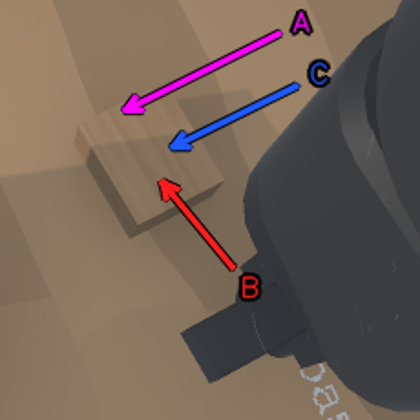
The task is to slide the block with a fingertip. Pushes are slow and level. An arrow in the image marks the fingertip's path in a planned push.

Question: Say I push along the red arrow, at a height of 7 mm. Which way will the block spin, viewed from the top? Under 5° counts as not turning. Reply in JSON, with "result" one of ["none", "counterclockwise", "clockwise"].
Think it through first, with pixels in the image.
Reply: The push goes from [232, 267] to [162, 182].
In the image, it goes mostly up.
The center of mass is at [146, 161].
The push's line passes through the center of mass.
Pushing up, through the center of mass, slides it with almost no turn.
Answer: {"result": "none"}
